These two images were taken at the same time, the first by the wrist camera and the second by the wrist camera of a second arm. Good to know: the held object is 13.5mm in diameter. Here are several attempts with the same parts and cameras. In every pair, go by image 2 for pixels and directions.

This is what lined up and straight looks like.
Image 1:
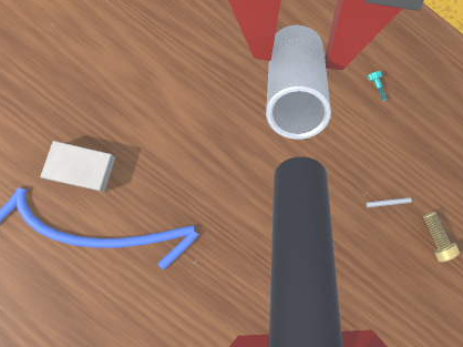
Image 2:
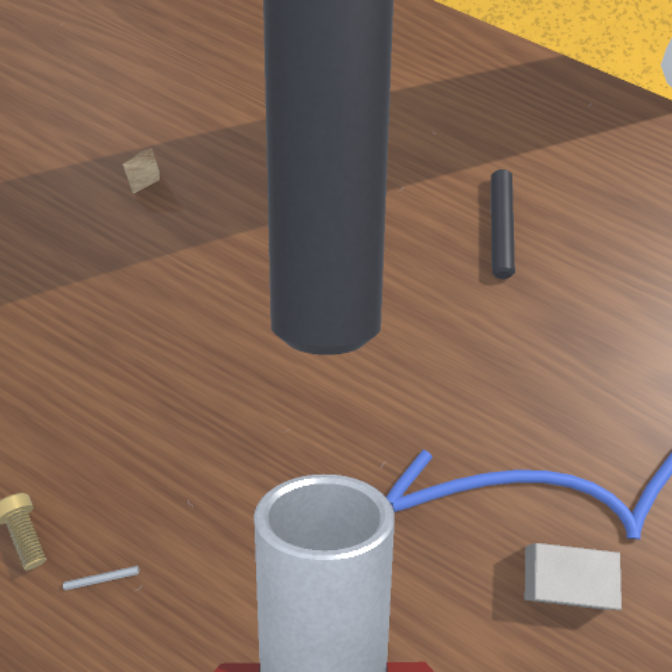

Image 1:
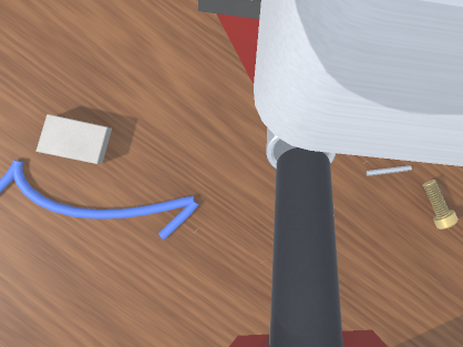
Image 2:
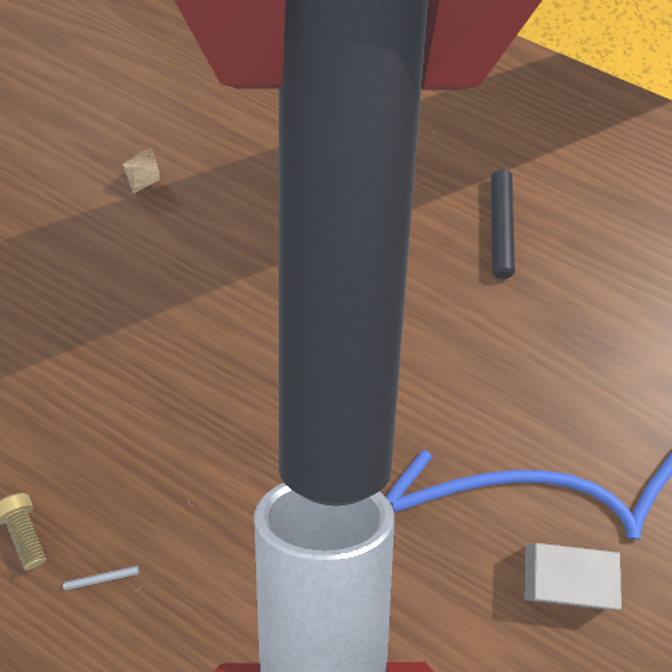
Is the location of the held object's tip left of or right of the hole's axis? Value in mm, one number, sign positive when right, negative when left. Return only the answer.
1.2

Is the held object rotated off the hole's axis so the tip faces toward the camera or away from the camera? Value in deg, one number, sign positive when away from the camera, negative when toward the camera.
2

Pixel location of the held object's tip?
(334, 480)

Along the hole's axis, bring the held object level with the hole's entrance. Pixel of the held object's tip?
(333, 549)
